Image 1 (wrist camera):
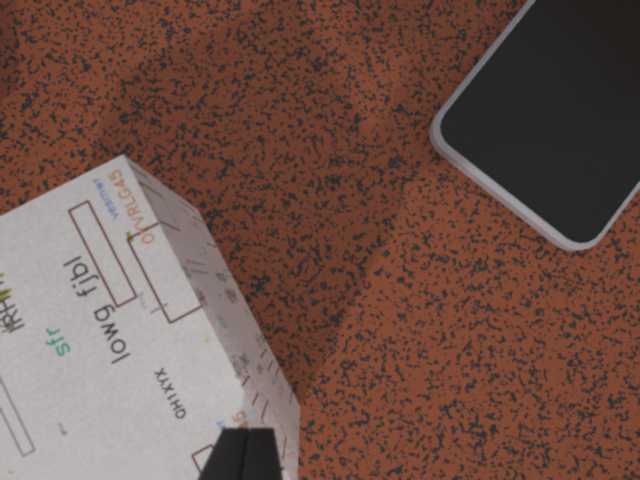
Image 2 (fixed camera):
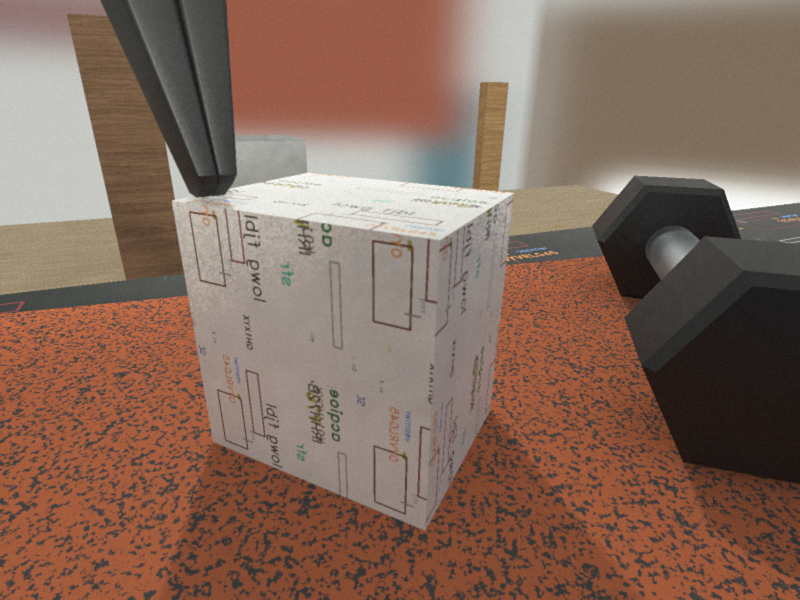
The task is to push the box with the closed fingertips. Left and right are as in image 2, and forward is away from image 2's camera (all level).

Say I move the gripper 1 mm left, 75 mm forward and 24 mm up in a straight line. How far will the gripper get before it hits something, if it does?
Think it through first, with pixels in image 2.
Path of the gripper's tip: [214, 190] to [275, 89]
Height above the table: 80 mm to 105 mm
Nothing is in the way.
Answer: All the way
